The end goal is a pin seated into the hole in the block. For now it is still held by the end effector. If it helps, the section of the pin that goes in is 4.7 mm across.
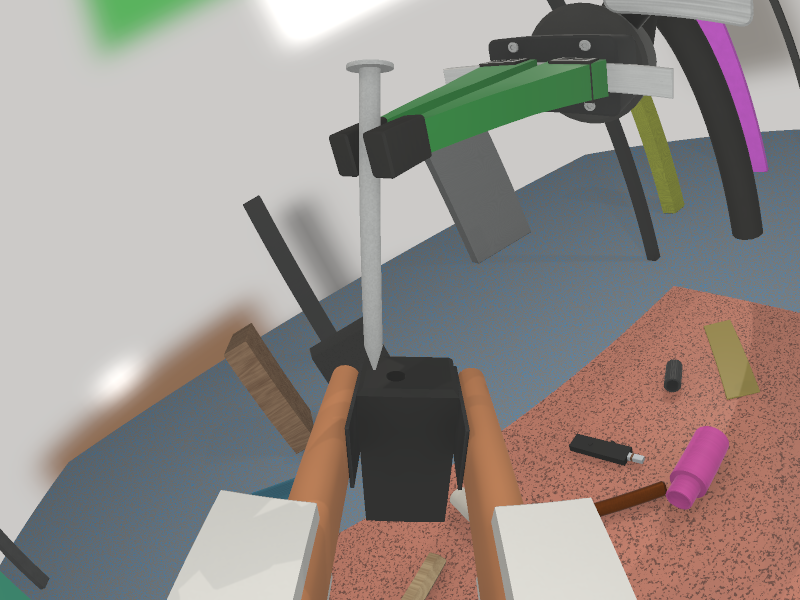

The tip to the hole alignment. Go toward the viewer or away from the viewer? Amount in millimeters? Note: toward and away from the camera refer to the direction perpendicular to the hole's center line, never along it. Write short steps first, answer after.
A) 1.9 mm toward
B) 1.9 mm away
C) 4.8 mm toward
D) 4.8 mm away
Tip at x=374, y=369, hole at x=396, y=376
Gap along the axis ≈ 5.1 mm
Pushed straight in, it lands at x=374, y=385
Its miss has a component of 9.5 px toward the viewer
Scale that way ≈ 1.98 px/mm
Offset = 9.5 / 1.98 = 4.8 mm
Answer: D
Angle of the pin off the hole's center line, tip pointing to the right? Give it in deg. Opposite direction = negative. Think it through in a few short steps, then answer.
Tip at x=374, y=369
50 mm back along its center line: x=369, y=170
If it were straight, that would be at x=372, y=170
The difference has a component of 2.7 px to the left
At about 4.53 px/mm, that's 2.7 / 4.53 = 0.6 mm
Its back end leans asin(0.6 / 50) = 1° that way, so its tip points to the right
Answer: 1
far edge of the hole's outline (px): x=395, y=370
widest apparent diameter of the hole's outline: 20 px
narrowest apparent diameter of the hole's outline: 10 px
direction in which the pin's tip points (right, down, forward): [-0.01, 0.93, 0.37]
